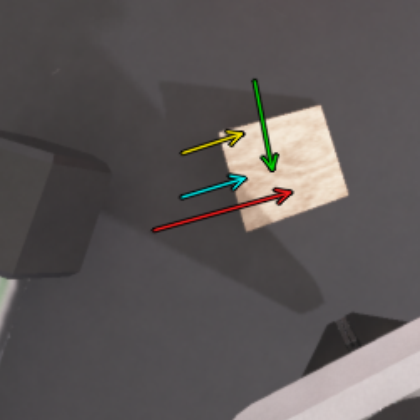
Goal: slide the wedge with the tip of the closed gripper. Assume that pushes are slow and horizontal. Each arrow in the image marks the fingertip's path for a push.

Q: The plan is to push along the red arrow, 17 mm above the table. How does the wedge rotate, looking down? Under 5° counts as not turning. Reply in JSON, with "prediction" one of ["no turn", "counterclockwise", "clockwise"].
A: {"prediction": "counterclockwise"}
